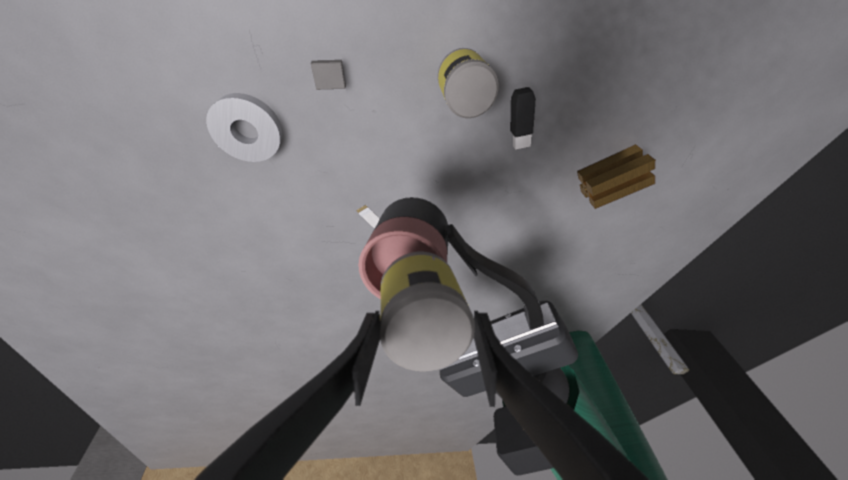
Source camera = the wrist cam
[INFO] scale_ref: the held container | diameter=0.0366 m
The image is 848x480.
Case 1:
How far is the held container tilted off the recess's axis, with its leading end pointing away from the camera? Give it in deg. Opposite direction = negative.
+10

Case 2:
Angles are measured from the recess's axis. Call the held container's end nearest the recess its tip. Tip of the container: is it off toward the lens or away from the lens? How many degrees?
Away from the lens, 10°

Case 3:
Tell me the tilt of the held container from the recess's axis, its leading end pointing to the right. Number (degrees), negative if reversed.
-10

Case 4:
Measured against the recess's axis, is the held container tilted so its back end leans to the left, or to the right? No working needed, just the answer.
right
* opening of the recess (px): (402, 271)
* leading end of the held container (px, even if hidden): (418, 284)
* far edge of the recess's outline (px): (395, 300)
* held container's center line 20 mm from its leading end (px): (422, 305)
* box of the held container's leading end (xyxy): [385, 253, 450, 312]
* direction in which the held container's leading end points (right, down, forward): [-0.12, -0.35, 0.93]
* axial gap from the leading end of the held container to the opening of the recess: 7.8 mm
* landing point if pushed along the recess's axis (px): (419, 275)
